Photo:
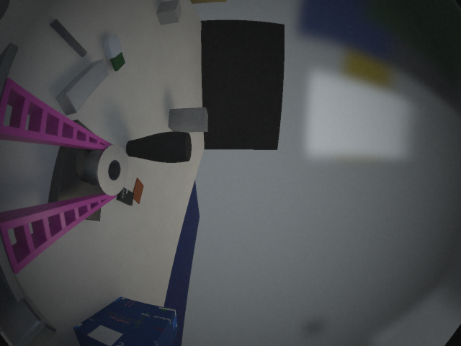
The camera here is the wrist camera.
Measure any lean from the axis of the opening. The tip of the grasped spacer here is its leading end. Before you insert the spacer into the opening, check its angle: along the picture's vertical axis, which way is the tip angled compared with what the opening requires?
Up
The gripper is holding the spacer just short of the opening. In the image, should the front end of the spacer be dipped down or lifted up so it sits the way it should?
down
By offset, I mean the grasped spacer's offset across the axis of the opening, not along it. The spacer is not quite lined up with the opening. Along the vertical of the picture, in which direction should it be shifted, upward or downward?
Upward
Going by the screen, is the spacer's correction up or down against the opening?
The correction is up on the screen.
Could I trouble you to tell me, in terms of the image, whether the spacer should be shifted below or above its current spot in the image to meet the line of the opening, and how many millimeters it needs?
Above, 4 mm
